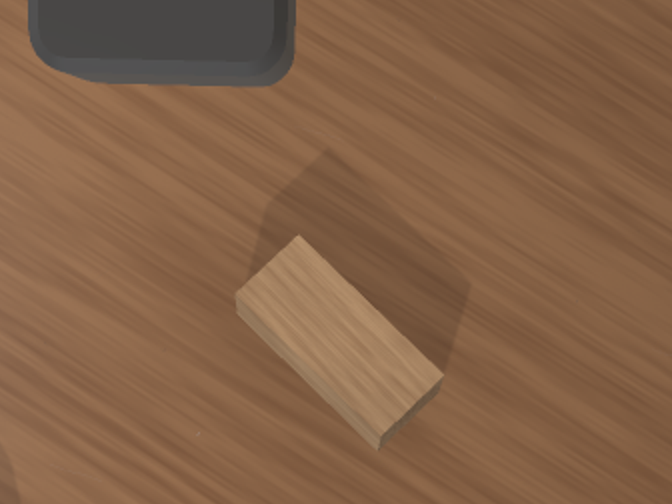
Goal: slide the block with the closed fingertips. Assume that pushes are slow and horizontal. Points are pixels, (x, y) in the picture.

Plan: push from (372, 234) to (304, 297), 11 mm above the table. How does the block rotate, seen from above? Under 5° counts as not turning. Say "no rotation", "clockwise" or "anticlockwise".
anticlockwise
